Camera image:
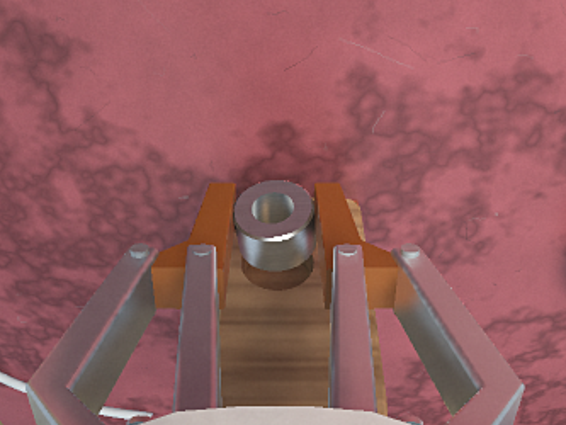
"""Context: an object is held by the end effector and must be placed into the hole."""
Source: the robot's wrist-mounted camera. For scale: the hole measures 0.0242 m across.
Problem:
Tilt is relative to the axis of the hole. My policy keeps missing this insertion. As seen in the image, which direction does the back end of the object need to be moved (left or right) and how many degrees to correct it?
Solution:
Right, 6 degrees
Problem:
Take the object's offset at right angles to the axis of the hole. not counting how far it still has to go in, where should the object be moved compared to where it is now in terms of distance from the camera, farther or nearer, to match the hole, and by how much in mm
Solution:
farther, 5.5 mm
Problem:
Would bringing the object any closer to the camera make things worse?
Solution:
Yes
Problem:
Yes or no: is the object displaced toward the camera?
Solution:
Yes
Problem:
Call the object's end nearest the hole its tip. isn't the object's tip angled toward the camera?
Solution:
no
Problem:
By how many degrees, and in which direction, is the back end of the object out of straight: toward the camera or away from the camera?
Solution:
5°, toward the camera
